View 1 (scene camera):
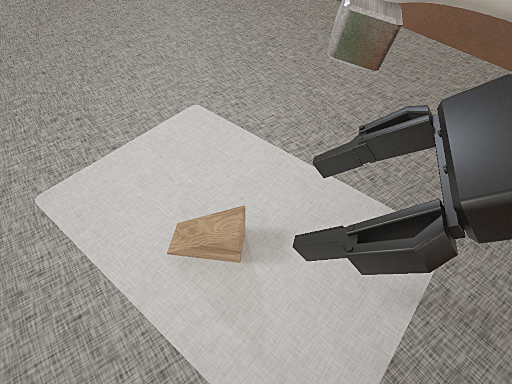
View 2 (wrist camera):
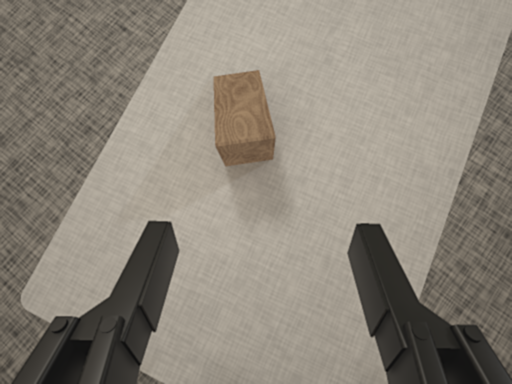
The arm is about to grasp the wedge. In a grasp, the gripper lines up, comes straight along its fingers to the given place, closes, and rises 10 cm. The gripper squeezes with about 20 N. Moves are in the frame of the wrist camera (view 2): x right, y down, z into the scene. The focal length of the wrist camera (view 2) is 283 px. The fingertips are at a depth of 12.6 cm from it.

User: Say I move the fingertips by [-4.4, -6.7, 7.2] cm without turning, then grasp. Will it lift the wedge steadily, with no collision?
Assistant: No.
